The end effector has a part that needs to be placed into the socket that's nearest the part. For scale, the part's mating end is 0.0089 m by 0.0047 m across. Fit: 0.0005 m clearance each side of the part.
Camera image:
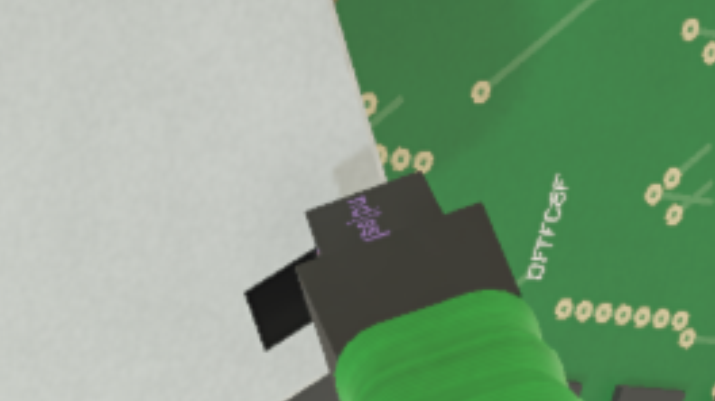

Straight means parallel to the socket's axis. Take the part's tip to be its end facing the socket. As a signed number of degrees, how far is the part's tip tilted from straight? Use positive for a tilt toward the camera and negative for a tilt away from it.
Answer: -18°
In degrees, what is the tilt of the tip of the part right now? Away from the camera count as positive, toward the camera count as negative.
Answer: +18°
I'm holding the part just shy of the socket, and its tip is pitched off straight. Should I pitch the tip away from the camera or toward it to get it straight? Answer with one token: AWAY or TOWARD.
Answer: TOWARD
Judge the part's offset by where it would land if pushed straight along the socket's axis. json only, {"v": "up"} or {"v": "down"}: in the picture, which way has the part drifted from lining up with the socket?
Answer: {"v": "up"}
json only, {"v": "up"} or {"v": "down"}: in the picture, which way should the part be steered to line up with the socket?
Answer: {"v": "down"}
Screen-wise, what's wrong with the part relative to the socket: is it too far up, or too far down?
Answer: It's too far up on the screen.
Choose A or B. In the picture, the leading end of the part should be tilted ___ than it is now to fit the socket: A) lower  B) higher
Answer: A
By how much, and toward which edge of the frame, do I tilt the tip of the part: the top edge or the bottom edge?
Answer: 19° toward the bottom edge
